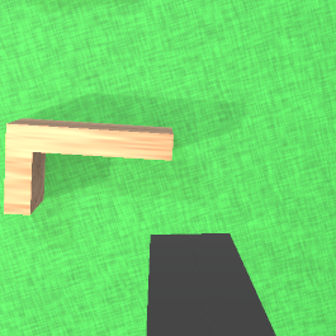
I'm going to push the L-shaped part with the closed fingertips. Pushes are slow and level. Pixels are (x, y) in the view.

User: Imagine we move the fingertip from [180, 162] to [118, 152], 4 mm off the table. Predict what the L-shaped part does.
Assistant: It slides along with almost no turn.
